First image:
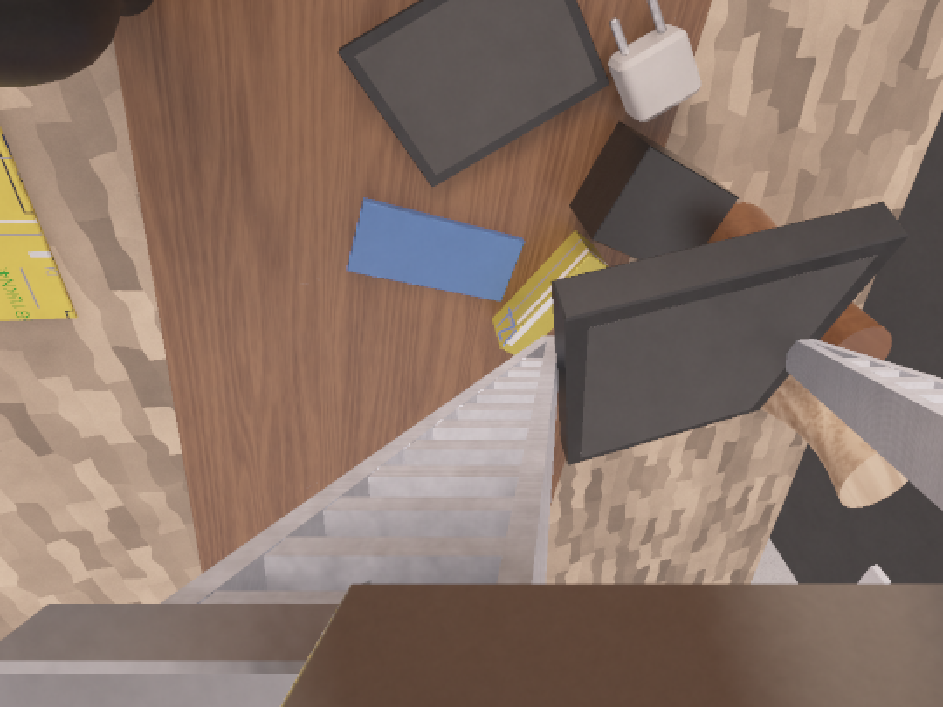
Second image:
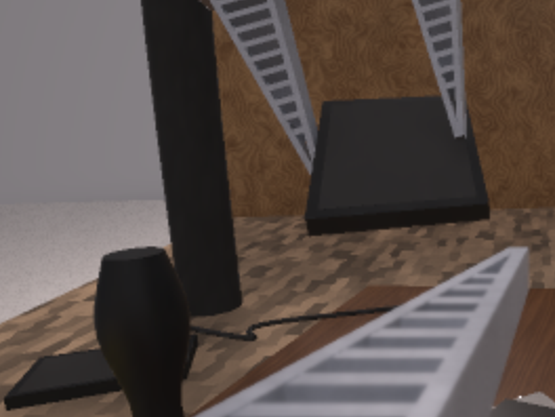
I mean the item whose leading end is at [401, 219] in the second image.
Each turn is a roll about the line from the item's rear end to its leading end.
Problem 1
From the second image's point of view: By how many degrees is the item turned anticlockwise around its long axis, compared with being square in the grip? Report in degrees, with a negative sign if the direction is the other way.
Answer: -16
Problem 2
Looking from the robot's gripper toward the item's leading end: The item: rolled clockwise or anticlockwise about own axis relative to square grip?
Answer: Anticlockwise
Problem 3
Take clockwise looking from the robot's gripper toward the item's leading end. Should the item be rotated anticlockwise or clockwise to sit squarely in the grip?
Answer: Clockwise
